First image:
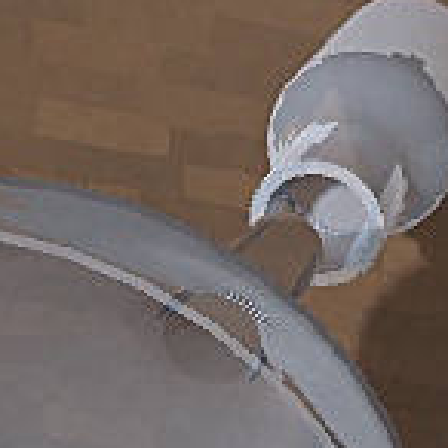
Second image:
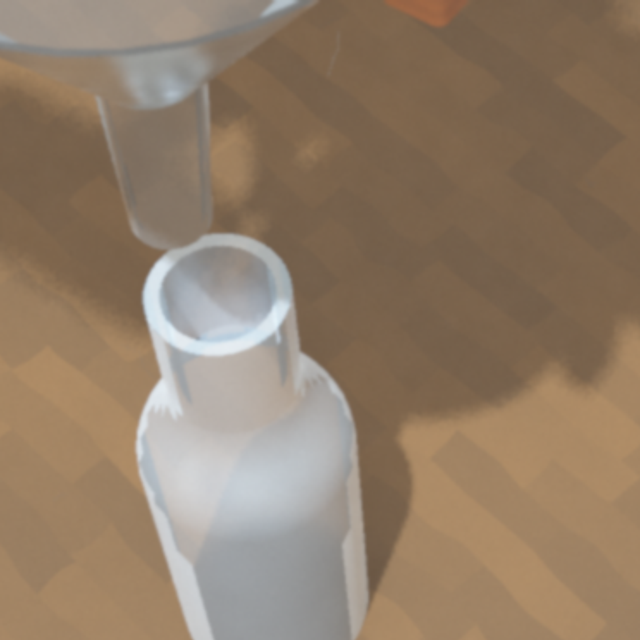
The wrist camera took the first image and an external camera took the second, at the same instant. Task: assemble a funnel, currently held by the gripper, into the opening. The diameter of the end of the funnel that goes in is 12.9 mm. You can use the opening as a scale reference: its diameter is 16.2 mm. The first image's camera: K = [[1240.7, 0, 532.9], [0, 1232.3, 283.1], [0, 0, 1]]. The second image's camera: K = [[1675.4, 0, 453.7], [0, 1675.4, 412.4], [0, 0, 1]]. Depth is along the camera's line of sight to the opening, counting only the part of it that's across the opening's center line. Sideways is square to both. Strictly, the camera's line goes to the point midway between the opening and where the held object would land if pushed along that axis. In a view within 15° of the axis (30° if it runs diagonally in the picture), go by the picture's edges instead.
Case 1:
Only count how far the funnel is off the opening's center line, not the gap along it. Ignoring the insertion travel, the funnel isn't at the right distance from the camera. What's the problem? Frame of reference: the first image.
It's too close to the camera.
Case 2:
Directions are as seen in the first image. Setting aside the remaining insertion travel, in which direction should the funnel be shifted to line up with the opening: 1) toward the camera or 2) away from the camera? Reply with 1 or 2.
2
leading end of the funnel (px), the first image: (285, 248)
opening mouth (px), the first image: (316, 224)
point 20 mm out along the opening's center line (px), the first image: (286, 274)
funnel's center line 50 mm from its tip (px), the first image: (136, 433)
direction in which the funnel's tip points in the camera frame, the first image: [0.10, -0.38, 0.92]
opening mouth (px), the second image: (217, 293)
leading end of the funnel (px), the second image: (170, 215)
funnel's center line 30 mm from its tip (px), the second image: (146, 55)
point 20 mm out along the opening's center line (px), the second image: (200, 203)
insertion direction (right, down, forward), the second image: [-0.01, 0.51, 0.86]
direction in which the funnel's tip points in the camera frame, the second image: [-0.06, 0.48, 0.88]
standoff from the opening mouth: 22.1 mm
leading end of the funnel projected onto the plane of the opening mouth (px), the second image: (192, 314)
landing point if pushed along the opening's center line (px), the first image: (319, 195)
